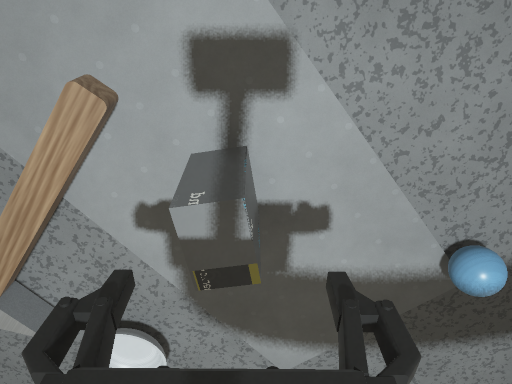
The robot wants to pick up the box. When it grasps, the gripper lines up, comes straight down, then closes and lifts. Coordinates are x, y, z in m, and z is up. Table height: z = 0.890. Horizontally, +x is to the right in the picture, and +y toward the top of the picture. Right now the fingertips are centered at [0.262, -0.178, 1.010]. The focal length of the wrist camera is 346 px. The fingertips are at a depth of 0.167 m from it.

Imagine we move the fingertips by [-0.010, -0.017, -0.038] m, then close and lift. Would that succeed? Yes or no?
No

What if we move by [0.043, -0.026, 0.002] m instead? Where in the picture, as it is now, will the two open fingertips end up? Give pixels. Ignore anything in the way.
[225, 317] and [405, 318]

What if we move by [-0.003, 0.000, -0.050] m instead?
[154, 219] and [307, 221]

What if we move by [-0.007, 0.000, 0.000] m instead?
[119, 277] and [312, 279]

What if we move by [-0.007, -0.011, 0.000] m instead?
[123, 294] and [310, 296]

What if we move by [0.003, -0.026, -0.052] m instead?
[170, 250] and [313, 252]

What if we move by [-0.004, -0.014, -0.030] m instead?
[146, 258] and [307, 260]

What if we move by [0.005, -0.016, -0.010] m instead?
[154, 286] and [330, 287]
